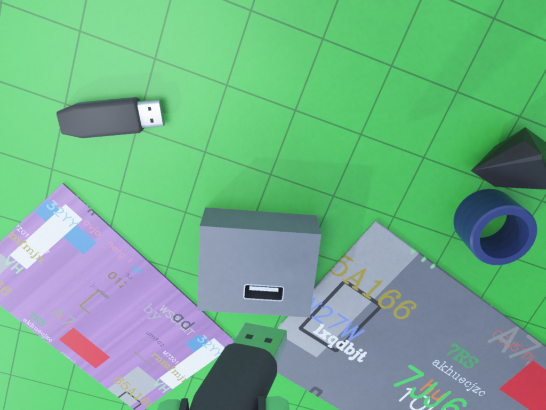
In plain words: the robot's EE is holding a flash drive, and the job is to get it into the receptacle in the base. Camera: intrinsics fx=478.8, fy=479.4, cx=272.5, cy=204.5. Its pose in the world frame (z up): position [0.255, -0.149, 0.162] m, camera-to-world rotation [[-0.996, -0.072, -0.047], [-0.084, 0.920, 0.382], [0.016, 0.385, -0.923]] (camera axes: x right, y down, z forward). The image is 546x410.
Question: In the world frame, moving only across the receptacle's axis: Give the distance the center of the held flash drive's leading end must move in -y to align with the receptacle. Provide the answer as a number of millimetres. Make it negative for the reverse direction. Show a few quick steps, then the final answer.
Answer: Move right ≈ -0.7 mm, along [-1.00, -0.08, 0.00]
Move away from the camera ≈ 5.7 mm, along [-0.08, 1.00, 0.00]
y: -0.7 × -0.08 + 5.7 × 1.0 = 5.8 mm
Answer: -5.8
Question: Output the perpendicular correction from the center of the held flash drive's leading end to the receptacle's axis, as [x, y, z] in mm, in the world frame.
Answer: [0.3, 5.7, 0.0]
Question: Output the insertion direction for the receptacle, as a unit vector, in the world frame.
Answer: [0.00, 0.00, -1.00]
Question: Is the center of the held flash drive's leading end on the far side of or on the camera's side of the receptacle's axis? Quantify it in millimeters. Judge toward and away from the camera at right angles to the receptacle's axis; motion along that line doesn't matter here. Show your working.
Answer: Tip at (266, 332), receptacle at (263, 292)
Gap along the axis ≈ 28.4 mm
Pushed straight in, it lands at (265, 277)
Its miss has a component of 14.9 px towards the camera
Scale that way ≈ 2.61 px/mm
Offset = 14.9 / 2.61 = 5.7 mm
Answer: camera's side, 5.7 mm
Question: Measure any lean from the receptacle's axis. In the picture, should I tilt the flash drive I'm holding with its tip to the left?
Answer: Yes
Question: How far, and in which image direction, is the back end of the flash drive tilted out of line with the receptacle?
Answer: 19° to the left
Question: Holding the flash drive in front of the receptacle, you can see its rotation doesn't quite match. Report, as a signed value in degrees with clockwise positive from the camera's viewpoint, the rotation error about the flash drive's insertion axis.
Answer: -6 degrees
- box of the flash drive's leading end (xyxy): [245, 321, 287, 343]
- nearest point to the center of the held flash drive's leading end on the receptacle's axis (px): (263, 349)
